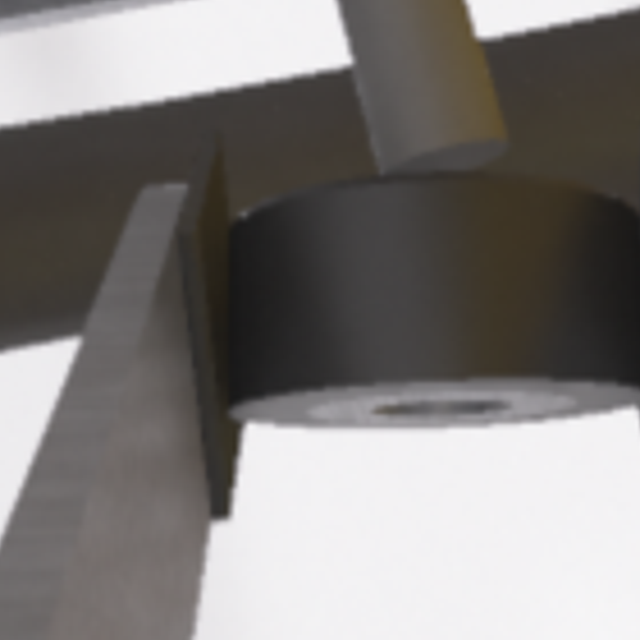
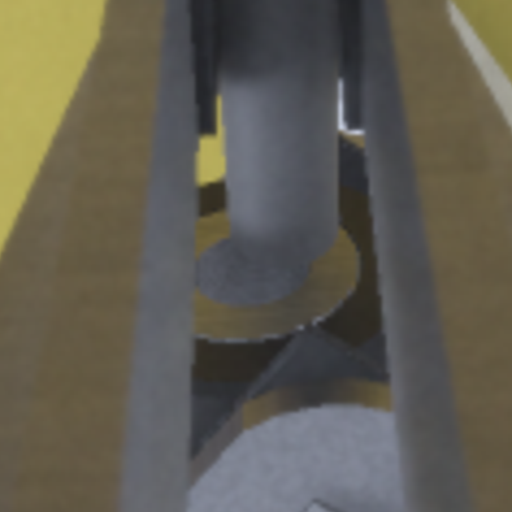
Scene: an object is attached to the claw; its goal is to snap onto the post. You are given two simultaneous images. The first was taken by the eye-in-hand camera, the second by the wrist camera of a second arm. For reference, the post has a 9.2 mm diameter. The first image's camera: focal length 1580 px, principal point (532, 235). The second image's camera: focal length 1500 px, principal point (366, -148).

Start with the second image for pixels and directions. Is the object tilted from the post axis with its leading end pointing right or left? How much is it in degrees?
left, 2°
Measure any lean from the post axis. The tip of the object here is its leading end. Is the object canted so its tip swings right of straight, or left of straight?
Left
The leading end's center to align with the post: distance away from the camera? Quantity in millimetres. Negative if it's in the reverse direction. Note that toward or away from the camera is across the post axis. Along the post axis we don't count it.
1.5
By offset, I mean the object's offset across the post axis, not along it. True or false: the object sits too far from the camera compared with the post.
False
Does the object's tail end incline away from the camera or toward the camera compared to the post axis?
toward
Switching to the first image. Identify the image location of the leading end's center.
(436, 221)
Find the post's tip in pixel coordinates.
(445, 162)
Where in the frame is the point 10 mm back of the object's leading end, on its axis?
(441, 361)
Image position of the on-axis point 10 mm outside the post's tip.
(483, 300)
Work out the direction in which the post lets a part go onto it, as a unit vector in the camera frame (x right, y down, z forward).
[-0.27, -0.95, 0.16]
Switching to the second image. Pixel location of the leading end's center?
(251, 267)
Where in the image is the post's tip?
(284, 224)
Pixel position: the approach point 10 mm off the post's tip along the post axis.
(287, 302)
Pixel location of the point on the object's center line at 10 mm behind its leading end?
(260, 363)
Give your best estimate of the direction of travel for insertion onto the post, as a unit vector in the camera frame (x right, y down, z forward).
[0.00, -0.82, -0.57]
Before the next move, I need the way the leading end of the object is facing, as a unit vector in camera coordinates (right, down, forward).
[-0.05, -0.93, -0.37]
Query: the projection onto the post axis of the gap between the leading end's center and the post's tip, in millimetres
3.3 mm
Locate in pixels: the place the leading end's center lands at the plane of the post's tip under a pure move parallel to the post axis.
(250, 240)
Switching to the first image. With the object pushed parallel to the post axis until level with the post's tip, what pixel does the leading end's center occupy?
(424, 176)
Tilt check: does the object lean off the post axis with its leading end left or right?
right
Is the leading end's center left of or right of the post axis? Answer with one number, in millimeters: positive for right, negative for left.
-1.7
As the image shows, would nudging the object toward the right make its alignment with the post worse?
No
